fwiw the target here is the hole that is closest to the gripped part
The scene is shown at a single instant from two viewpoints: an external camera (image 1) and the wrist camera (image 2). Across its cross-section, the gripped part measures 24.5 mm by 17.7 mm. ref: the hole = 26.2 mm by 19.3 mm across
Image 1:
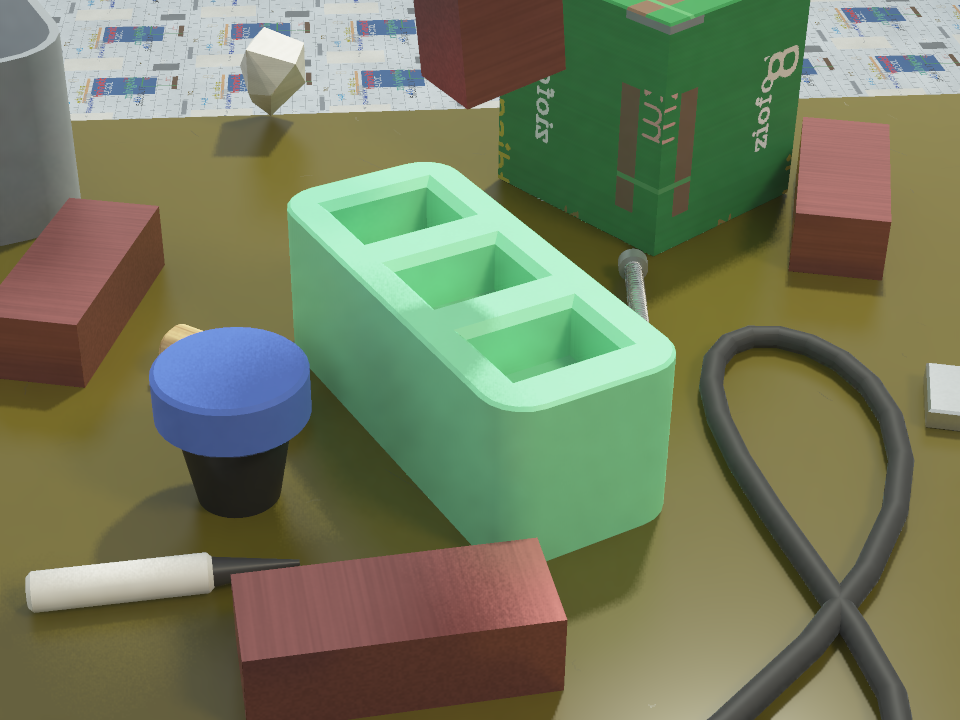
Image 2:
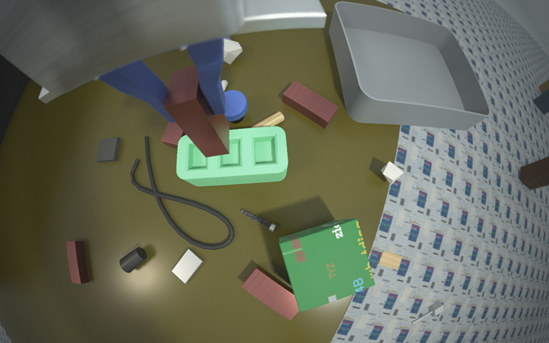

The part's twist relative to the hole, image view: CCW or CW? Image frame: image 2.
CCW
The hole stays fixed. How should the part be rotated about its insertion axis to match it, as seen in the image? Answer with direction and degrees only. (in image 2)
clockwise 3 degrees
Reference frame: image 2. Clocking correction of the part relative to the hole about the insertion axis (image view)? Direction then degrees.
CW 3 deg
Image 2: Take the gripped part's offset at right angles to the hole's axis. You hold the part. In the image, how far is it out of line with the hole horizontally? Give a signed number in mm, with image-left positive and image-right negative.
-1.4 mm
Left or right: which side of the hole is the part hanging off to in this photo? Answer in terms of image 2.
right
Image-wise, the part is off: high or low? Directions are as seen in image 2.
Low
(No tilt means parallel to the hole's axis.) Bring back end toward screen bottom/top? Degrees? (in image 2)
Toward screen bottom, 7°
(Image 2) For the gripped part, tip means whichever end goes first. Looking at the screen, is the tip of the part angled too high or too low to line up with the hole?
Too low
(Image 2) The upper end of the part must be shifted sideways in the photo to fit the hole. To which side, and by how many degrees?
Right, 4°
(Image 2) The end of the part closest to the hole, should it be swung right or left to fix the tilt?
It should be swung left.
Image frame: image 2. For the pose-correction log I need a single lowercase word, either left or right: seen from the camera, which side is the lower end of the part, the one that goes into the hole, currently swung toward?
right
